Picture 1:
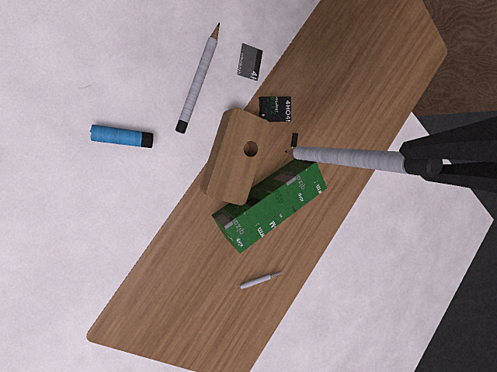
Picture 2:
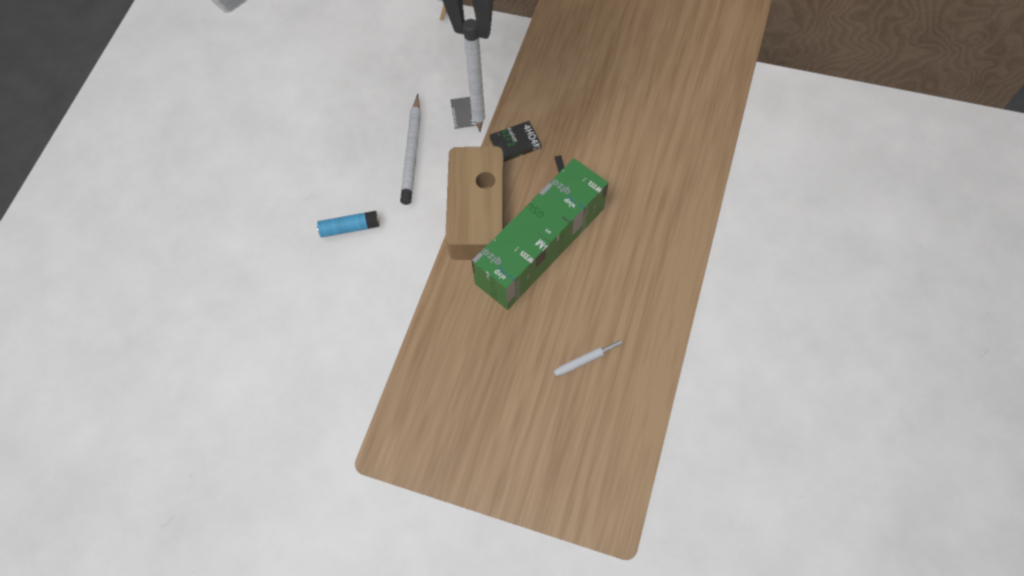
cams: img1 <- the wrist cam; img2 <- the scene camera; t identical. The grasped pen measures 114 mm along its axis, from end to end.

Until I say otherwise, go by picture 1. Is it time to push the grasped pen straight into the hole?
Yes. It's lined up and straight, so slide it straight in.
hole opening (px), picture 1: [250, 149]
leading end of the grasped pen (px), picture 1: [285, 151]
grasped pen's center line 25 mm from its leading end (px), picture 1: [304, 153]
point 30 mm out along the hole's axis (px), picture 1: [264, 150]
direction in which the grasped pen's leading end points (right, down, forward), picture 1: [-0.41, -0.17, 0.90]
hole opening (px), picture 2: [485, 180]
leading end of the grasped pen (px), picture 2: [480, 131]
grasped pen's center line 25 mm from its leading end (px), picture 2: [478, 111]
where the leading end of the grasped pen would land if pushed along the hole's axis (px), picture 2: [484, 179]
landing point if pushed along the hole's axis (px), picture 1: [250, 148]
